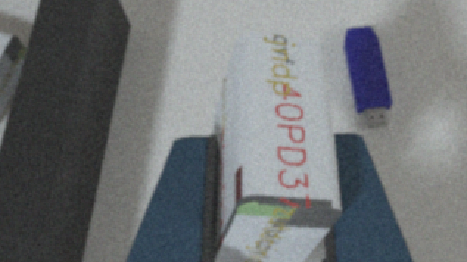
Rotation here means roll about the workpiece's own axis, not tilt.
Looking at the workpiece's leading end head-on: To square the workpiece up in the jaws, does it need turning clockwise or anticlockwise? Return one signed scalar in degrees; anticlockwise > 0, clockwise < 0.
-15

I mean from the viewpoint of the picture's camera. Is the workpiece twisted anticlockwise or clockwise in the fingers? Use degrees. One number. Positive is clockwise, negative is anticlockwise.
+15

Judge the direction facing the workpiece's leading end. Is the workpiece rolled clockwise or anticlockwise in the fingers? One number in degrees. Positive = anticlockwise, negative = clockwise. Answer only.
+15

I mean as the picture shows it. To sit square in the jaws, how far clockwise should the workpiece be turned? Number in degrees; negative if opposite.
-15
